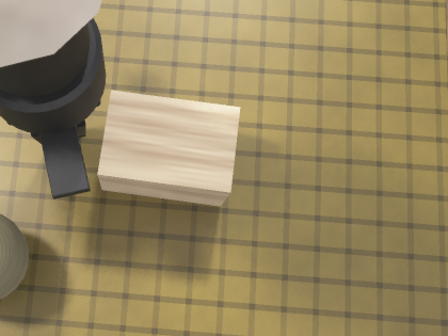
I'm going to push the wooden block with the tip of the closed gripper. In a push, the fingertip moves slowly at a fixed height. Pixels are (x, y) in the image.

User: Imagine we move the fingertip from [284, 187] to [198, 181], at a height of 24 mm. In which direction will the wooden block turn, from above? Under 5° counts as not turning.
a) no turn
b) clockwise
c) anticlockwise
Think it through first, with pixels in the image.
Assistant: In the image, it goes mostly left.
The center of mass is at [167, 150].
The push's line passes below the center of mass.
Pushing left, below the center of mass, turns it clockwise.
Answer: b
